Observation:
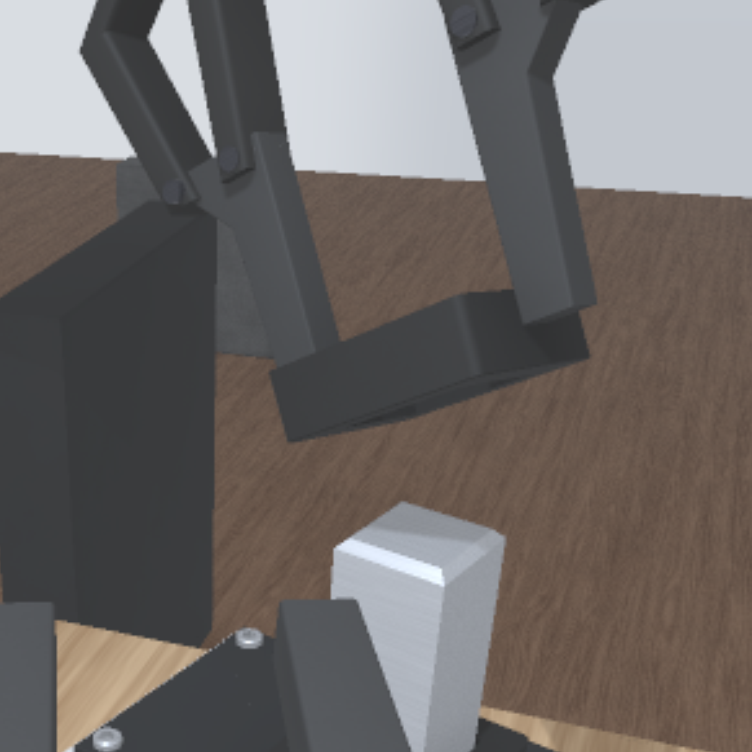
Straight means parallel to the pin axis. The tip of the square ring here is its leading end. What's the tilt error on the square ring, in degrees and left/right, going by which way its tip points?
21° right
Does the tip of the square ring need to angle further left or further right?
Further left
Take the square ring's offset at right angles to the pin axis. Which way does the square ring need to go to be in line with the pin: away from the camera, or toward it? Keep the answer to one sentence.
It needs to go toward the camera.
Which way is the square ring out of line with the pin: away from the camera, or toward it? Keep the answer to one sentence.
It is out of line away from the camera.
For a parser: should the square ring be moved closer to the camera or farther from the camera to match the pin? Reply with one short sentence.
It should be moved closer to the camera.
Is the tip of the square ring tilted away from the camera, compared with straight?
No
